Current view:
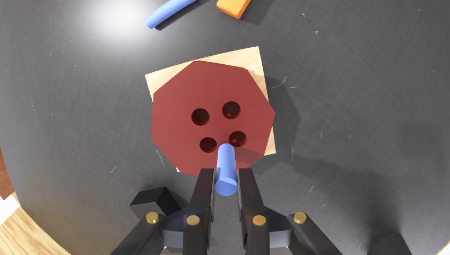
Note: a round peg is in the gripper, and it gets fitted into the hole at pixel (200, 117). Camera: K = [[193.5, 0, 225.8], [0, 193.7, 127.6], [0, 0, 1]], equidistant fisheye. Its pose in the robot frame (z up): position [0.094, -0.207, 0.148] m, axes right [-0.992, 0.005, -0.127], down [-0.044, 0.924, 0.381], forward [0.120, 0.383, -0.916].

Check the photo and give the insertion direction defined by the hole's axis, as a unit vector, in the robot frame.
[0.13, 0.03, -0.99]

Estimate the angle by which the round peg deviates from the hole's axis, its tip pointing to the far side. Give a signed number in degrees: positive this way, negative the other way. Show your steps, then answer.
Tip at (226, 150)
30 mm back along its center line: (226, 172)
If it were straight, that would be at (226, 175)
The difference has a component of 2.8 px to the near side
At about 1.49 px/mm, that's 2.8 / 1.49 = 1.9 mm
Its back end leans asin(1.9 / 30) = 4° that way, so its tip points to the far side
Answer: 4

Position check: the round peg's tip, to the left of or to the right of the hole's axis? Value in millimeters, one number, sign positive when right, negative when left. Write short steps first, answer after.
Tip at (226, 150), hole at (200, 117)
Gap along the axis ≈ 1.7 mm
Pushed straight in, it lands at (226, 149)
Its miss has a component of 30.7 px right
Scale that way ≈ 1.48 px/mm
Offset = 30.7 / 1.48 = 20.7 mm
Answer: 20.7

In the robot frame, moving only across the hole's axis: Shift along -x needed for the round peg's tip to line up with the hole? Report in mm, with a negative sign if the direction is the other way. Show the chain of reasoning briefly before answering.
Move right ≈ -20.8 mm, along [-0.98, 0.17, -0.12]
Move to the far side ≈ -20.6 mm, along [0.17, 0.98, 0.05]
x: -20.8 × -0.98 + -20.6 × 0.17 = 16.9 mm
Answer: -16.9

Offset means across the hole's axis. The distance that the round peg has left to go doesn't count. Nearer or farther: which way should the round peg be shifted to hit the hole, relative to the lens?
Nearer

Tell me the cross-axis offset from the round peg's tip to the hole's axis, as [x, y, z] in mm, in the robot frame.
[16.9, -23.9, 1.5]

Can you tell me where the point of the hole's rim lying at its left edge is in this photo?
(191, 115)

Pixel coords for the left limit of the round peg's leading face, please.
(218, 149)

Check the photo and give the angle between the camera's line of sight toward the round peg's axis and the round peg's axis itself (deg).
24°

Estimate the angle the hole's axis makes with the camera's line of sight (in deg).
19°

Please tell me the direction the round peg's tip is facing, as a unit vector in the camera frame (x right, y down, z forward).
[0.00, -0.30, 0.95]
